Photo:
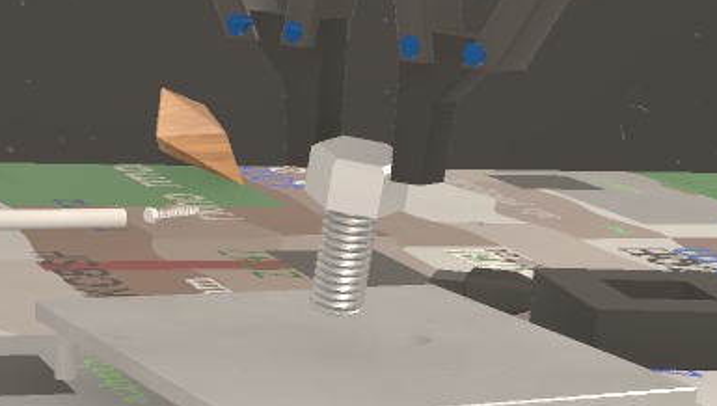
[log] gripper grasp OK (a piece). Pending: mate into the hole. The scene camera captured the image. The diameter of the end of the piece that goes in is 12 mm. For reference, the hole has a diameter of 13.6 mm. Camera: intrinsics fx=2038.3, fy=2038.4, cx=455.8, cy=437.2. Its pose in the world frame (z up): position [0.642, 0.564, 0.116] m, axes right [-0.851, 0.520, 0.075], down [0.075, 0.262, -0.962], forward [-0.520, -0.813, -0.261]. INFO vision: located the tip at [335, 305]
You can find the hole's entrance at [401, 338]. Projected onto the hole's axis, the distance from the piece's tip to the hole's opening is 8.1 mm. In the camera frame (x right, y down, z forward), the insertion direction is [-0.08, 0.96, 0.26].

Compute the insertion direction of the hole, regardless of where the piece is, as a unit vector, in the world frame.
[0.00, 0.00, -1.00]

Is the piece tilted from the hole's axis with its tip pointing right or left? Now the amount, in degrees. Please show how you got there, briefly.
Tip at [335, 305]
30 mm back along its center line: [358, 175]
If it were straight, that would be at [344, 168]
The difference has a component of 15.3 px right
At about 4.72 px/mm, that's 15.3 / 4.72 = 3.2 mm
Its rear end leans asin(3.2 / 30) = 6° that way, so its tip points left
Answer: 6° left

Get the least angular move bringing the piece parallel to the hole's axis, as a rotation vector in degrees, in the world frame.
[12, 0, 0]

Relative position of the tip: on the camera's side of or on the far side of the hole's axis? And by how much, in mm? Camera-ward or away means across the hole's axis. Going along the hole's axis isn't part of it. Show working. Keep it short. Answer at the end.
Tip at [335, 305], hole at [401, 338]
Gap along the axis ≈ 8.1 mm
Pushed straight in, it lands at [333, 342]
Its miss has a component of 8.3 px towards the camera
Scale that way ≈ 0.99 px/mm
Offset = 8.3 / 0.99 = 8.4 mm
Answer: 8.4 mm to the camera's side

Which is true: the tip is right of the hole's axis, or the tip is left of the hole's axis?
left

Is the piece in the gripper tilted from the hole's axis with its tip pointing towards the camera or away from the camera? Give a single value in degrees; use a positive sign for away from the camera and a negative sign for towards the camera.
+10

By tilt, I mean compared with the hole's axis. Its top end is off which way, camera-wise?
Toward the camera.

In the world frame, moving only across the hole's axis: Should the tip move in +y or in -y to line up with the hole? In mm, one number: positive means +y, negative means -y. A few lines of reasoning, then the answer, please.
Move right ≈ 14.8 mm, along [-0.87, 0.50, 0.00]
Move away from the camera ≈ 8.3 mm, along [-0.50, -0.87, 0.00]
y: 14.8 × 0.5 + 8.3 × -0.87 = 0.2 mm
Answer: +0.2
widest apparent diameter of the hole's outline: 61 px
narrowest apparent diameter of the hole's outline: 13 px
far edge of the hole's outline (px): [401, 331]
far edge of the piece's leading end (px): [337, 295]
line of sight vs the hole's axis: 78°
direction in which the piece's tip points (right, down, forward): [-0.19, 0.89, 0.42]
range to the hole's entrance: 45.5 cm
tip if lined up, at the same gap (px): [403, 302]
